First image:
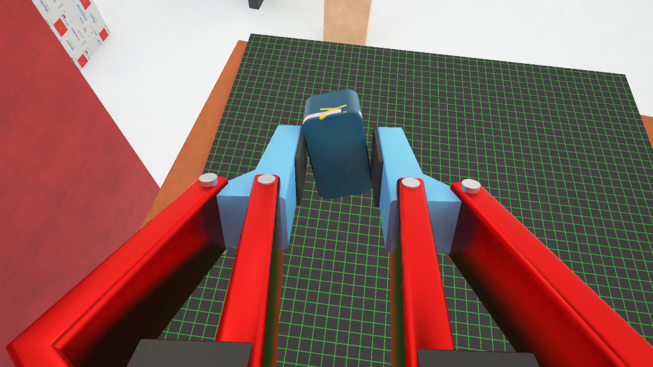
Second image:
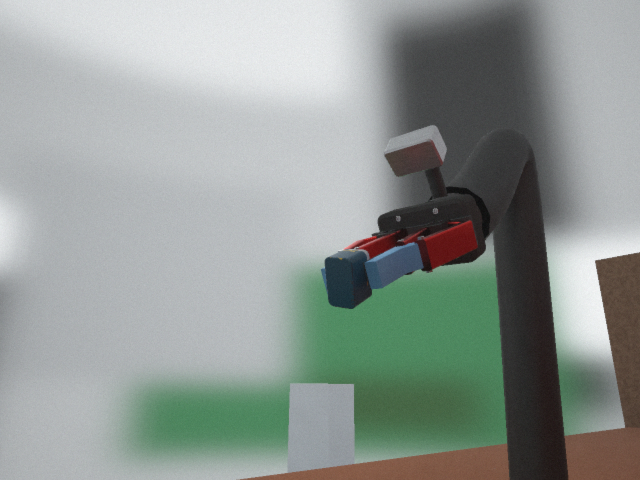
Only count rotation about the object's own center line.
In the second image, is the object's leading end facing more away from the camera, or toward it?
Toward
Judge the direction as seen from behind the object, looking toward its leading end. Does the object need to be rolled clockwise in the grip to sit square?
Yes
